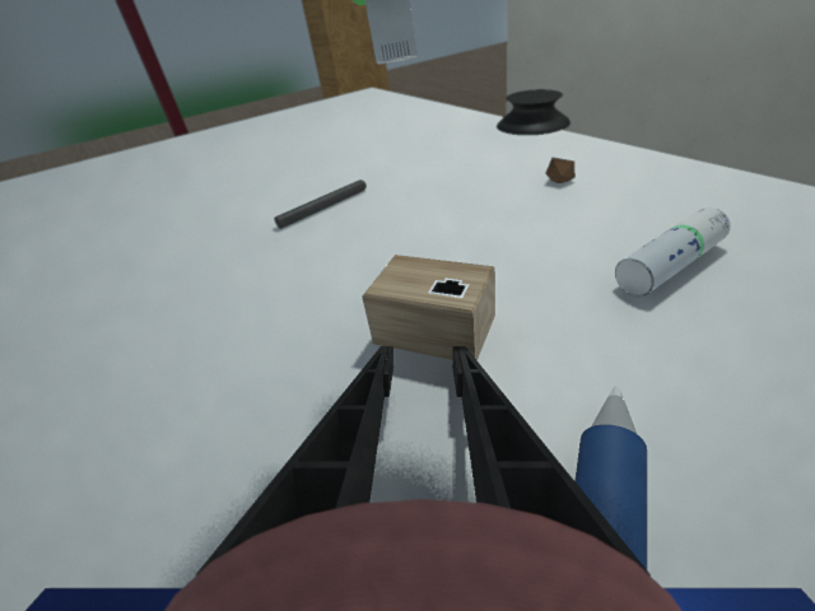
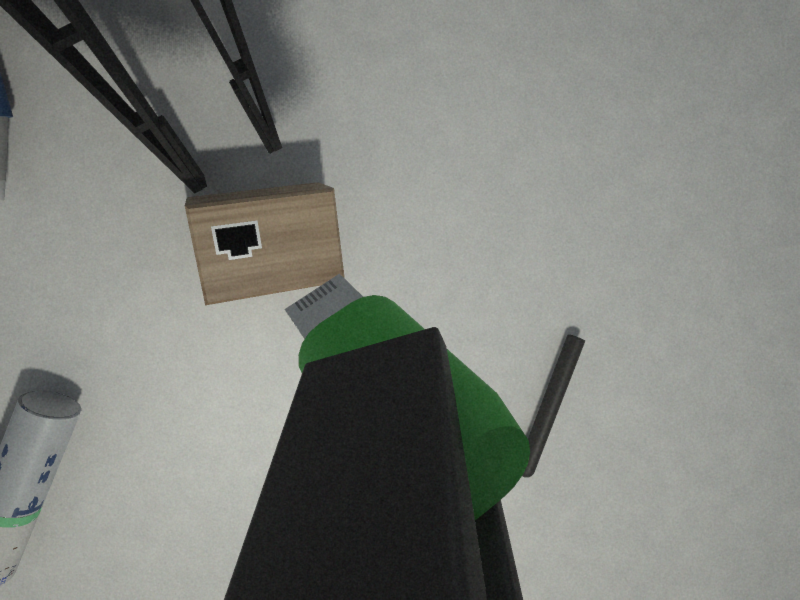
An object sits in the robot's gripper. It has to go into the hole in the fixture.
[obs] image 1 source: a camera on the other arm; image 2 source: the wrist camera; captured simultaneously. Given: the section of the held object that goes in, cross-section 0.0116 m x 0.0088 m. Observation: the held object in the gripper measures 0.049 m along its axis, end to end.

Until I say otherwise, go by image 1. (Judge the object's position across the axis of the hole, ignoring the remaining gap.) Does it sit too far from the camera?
Yes.
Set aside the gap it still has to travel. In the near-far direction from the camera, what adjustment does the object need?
Move it nearer the camera.
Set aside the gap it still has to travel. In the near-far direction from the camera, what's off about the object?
It's too far from the camera.
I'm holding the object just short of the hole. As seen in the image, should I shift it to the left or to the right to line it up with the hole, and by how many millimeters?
To the right, 9 mm
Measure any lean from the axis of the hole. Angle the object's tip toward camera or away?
away
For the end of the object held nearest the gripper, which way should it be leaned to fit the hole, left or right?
right
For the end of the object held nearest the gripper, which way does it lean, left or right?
left
